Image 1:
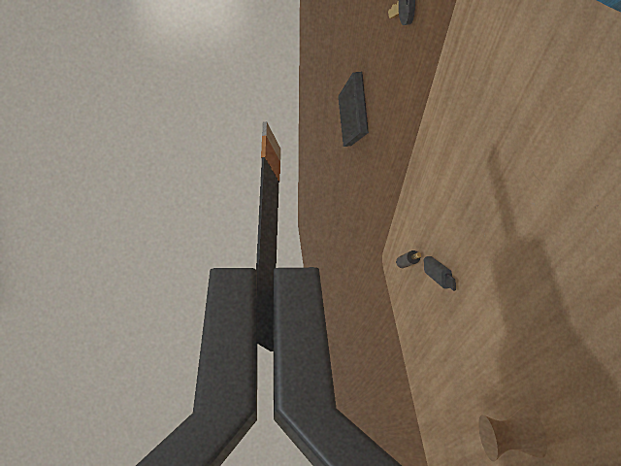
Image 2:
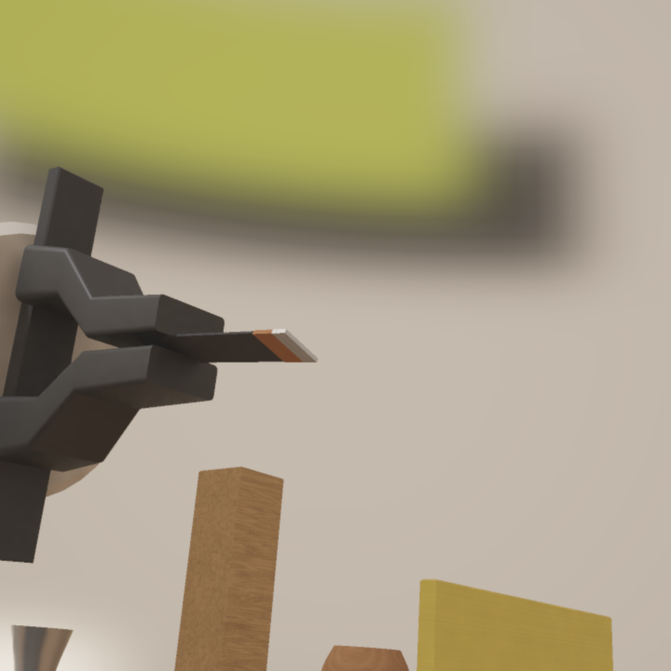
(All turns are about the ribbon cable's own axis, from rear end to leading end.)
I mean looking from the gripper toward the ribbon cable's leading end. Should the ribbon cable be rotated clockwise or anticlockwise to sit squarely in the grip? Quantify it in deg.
17 degrees clockwise
